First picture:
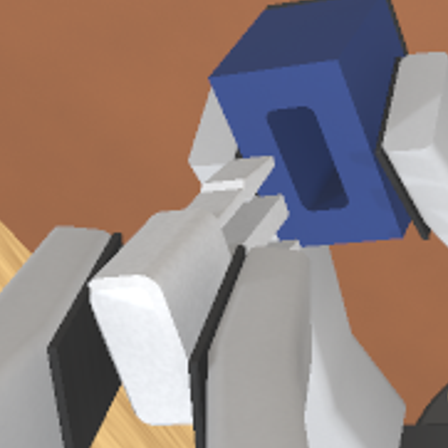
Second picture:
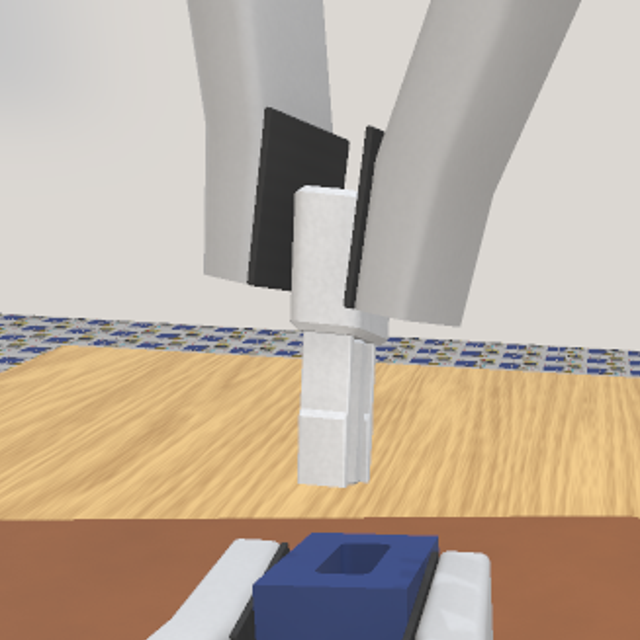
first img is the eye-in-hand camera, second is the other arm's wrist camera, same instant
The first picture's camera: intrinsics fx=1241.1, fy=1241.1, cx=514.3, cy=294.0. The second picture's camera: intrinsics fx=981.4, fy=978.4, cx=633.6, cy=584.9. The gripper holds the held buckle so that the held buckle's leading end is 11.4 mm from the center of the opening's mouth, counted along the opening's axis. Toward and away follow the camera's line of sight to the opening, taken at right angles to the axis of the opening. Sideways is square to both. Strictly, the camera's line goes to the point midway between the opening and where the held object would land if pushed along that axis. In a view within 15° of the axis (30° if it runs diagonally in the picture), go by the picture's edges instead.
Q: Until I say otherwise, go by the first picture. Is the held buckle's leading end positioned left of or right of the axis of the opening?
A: Left
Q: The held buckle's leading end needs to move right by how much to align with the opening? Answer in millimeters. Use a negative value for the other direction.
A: 2
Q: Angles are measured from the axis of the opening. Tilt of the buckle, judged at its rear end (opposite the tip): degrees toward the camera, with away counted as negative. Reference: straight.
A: 7°
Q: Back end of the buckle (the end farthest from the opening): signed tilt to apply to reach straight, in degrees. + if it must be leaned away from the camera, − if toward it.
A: 7°
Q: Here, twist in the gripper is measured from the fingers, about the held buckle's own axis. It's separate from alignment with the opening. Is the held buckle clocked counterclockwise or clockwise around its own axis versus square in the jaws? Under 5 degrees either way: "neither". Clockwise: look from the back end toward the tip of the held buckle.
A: Counterclockwise
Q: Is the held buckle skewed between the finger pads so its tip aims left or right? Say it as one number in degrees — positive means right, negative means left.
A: 8
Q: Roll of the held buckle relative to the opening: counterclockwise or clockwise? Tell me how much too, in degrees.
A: Clockwise, 2 degrees
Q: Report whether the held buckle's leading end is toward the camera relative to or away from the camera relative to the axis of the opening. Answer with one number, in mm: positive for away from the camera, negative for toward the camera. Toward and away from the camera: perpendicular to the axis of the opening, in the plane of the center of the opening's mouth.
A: 2
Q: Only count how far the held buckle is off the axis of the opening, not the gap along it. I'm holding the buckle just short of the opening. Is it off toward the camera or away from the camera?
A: It's off away from the camera.
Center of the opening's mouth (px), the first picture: (308, 160)
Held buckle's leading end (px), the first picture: (265, 205)
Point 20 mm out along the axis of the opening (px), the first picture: (258, 238)
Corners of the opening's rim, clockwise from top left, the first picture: (262, 111), (311, 105), (351, 207), (304, 212)
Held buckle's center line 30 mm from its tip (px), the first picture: (177, 314)
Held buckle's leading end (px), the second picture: (335, 482)
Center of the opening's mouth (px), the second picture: (355, 557)
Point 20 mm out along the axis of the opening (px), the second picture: (349, 425)
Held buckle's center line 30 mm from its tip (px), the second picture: (344, 273)
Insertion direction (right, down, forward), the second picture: [-0.04, 0.96, 0.28]
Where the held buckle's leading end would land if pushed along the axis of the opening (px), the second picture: (338, 557)
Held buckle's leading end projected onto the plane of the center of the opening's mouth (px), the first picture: (293, 162)
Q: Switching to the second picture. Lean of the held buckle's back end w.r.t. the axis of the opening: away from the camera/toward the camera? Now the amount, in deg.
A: Away, 6 degrees
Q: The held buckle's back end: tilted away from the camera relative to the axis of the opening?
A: Yes
